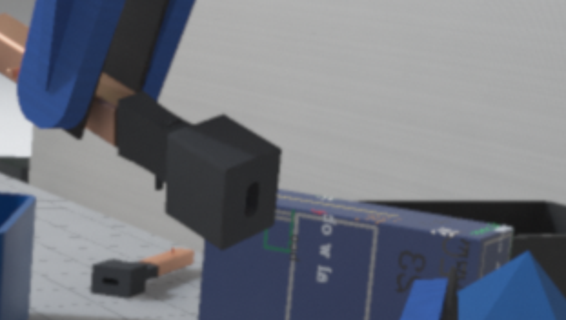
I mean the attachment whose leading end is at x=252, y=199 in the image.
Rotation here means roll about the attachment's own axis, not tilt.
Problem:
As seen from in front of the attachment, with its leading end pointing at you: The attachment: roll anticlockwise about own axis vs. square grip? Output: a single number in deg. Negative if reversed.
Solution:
19
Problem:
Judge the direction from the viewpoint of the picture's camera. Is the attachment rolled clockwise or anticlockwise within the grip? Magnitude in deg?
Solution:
Anticlockwise, 19°
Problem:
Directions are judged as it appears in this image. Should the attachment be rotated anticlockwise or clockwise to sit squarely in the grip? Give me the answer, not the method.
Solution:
Clockwise
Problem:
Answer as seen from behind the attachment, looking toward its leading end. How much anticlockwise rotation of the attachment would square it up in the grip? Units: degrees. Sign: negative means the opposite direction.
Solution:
19
